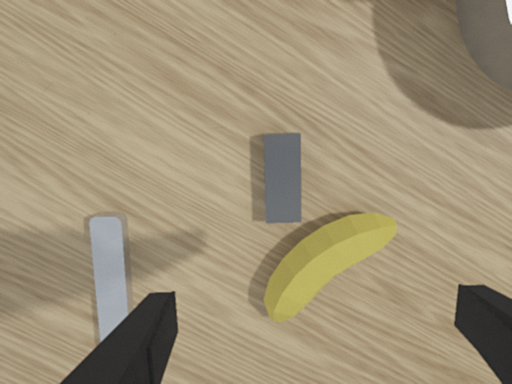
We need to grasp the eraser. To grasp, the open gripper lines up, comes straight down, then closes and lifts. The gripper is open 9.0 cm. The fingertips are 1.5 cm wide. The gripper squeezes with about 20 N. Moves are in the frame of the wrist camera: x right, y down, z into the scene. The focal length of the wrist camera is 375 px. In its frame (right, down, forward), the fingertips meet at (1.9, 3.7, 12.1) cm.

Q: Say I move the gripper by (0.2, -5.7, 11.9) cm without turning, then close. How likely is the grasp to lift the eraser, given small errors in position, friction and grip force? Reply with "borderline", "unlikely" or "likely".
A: borderline
